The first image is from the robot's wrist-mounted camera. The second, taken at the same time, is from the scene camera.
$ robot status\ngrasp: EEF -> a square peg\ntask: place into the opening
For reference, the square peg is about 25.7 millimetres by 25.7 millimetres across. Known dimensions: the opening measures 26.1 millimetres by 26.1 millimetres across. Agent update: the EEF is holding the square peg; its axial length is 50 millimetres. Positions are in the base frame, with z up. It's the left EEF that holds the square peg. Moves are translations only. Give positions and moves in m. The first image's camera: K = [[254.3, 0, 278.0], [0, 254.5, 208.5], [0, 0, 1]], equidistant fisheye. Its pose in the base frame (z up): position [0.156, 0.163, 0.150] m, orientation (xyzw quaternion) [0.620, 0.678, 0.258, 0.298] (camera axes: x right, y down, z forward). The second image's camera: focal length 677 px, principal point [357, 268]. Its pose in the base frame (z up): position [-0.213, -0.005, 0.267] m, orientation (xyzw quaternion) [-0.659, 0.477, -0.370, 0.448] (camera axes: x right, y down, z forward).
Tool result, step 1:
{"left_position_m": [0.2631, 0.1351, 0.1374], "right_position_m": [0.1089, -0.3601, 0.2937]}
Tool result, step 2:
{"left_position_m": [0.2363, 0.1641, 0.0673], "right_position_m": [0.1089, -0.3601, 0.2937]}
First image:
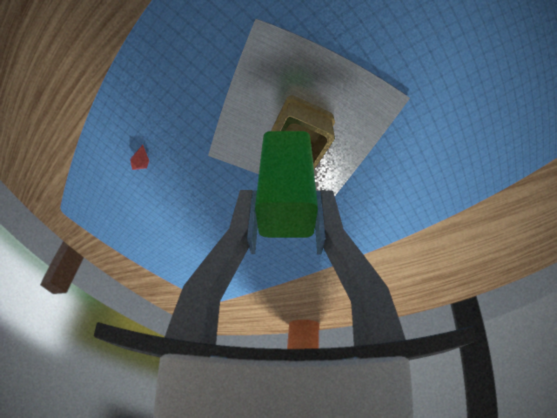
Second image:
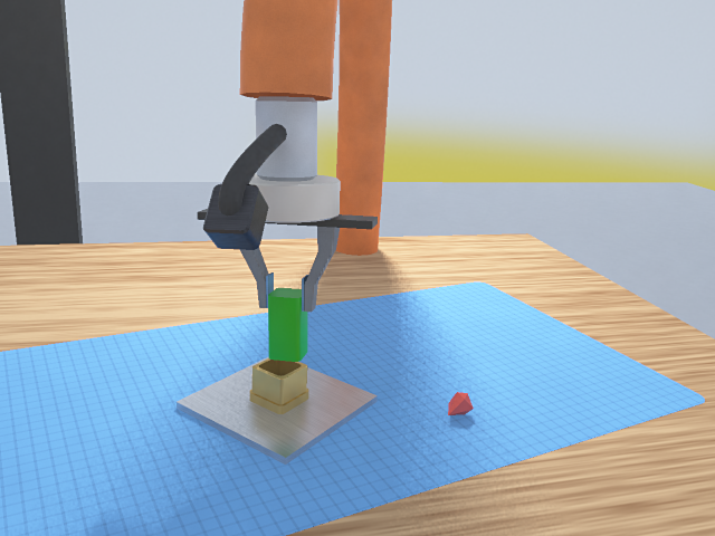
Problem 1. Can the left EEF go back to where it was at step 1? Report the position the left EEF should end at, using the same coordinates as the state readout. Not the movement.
[0.2631, 0.1351, 0.1374]

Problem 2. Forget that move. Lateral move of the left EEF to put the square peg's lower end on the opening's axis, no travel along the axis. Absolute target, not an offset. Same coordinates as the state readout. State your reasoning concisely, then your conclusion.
Now at [0.2363, 0.1641, 0.0673]
Move by [0.0054, 0.0087, 0.0000]
x: 0.2363 + 0.0054 = 0.2417
y: 0.1641 + 0.0087 = 0.1728
z: 0.0673 + 0.0000 = 0.0673
Answer: [0.2417, 0.1728, 0.0673]
